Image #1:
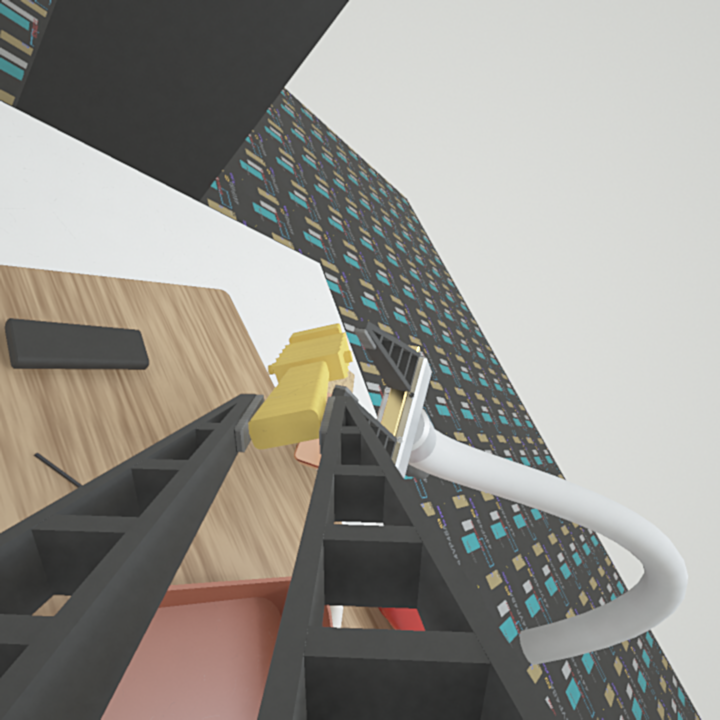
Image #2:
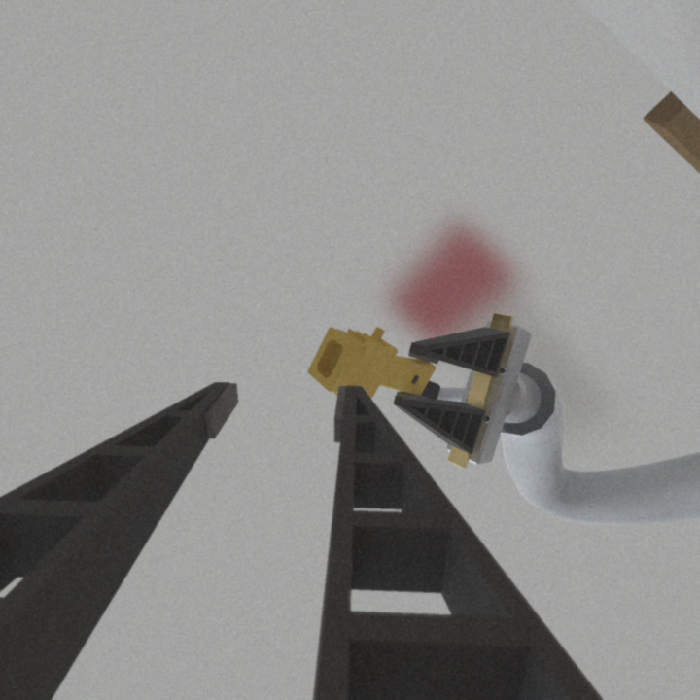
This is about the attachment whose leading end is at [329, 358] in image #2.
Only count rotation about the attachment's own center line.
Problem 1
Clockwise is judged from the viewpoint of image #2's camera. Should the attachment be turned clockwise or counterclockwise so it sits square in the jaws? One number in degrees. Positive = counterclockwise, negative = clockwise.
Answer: 14
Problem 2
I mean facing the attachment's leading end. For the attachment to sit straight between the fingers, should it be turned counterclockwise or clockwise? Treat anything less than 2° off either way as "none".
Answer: counterclockwise
